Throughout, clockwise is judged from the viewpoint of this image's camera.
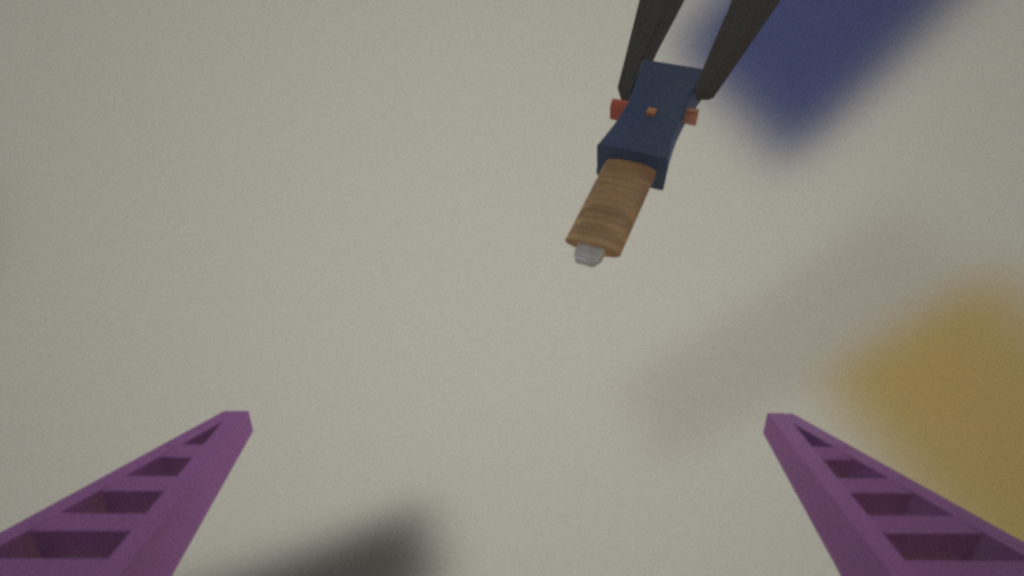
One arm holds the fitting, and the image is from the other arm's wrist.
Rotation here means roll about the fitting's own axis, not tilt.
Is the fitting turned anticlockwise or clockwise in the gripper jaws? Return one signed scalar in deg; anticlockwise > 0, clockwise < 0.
-15

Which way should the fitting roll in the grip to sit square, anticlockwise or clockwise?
Anticlockwise
